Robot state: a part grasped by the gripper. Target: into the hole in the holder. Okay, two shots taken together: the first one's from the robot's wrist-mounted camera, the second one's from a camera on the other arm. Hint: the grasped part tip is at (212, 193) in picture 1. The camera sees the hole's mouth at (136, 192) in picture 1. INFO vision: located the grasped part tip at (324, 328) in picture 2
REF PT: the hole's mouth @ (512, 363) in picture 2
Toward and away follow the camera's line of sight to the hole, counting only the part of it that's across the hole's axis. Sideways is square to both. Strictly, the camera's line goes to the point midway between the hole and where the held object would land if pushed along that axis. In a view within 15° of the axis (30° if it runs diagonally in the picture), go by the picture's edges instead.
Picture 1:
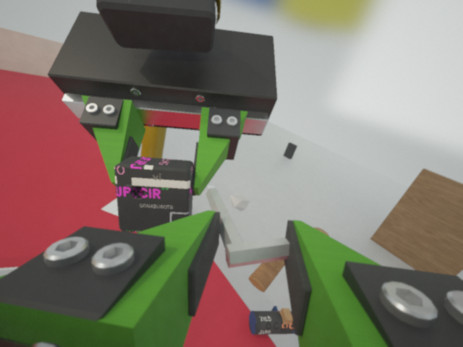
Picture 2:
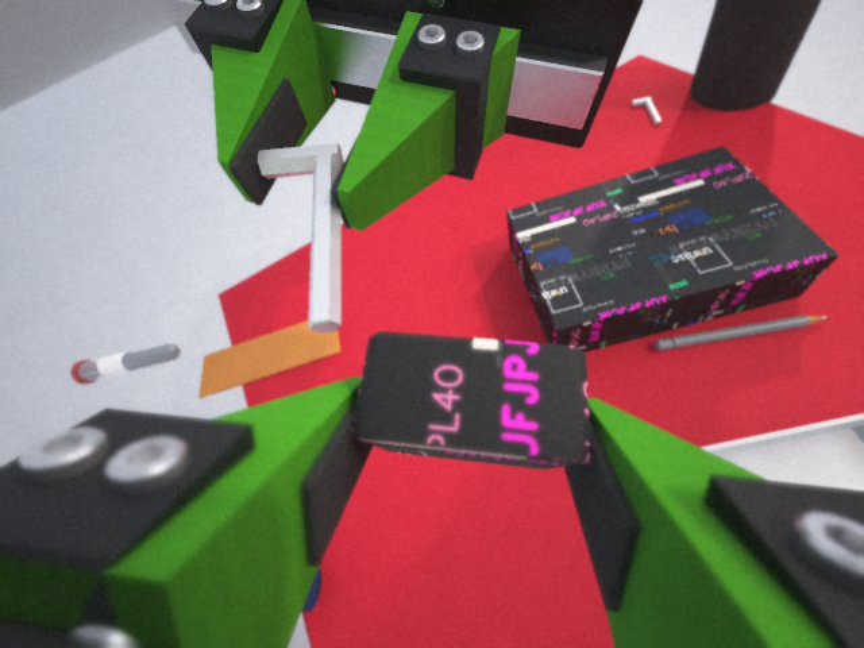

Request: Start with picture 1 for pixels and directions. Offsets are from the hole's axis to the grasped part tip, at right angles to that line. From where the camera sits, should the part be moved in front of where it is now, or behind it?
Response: behind
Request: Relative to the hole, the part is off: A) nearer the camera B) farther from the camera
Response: A
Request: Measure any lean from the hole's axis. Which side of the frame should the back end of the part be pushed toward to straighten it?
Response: Left
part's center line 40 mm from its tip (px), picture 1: (237, 252)
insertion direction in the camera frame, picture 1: [-0.06, -0.30, 0.95]
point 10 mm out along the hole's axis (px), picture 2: (514, 312)
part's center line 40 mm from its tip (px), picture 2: (327, 162)
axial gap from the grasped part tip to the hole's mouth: 2.8 mm
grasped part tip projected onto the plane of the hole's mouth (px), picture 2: (321, 342)
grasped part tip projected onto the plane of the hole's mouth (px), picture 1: (212, 190)
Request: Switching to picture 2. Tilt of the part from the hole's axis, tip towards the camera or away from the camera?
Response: towards
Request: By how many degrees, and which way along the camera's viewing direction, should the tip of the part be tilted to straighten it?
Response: 2° away from the camera
